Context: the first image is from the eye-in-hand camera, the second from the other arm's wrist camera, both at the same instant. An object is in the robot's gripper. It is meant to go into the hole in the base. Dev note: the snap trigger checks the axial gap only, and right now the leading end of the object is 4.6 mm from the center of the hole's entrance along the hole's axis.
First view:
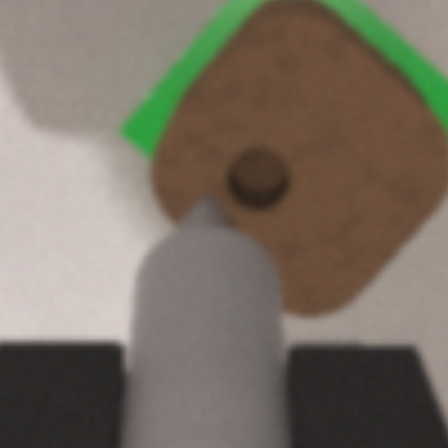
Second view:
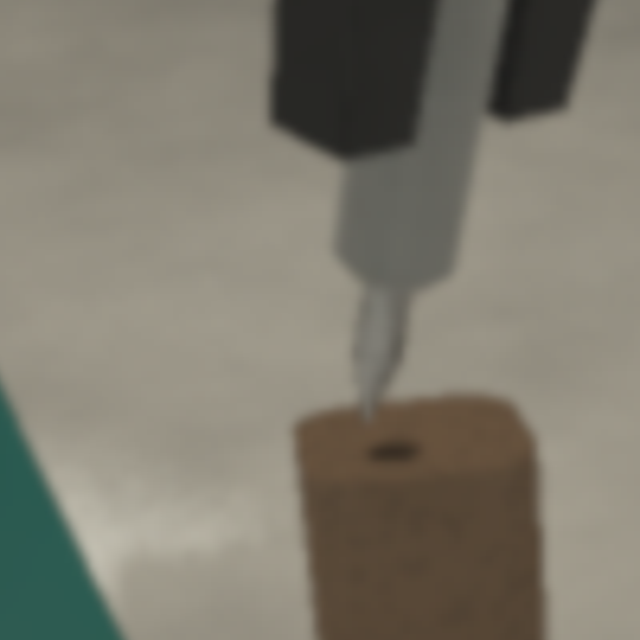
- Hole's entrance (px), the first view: (258, 180)
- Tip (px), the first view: (208, 195)
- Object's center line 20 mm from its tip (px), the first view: (207, 303)
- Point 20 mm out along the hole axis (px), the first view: (254, 220)
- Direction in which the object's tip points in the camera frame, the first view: [-0.03, -0.52, 0.85]
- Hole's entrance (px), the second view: (394, 450)
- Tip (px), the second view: (366, 421)
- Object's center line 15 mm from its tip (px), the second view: (388, 284)
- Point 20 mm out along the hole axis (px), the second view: (378, 258)
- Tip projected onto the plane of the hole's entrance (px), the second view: (370, 464)
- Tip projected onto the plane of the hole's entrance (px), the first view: (210, 187)
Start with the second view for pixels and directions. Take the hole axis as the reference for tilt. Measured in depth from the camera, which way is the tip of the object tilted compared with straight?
Away from the camera
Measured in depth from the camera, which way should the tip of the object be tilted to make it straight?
Toward the camera
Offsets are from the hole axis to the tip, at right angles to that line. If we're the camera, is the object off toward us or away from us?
toward us
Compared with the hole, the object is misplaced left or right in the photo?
Left
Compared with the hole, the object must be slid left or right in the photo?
Right
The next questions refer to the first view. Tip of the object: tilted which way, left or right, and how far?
2° to the left
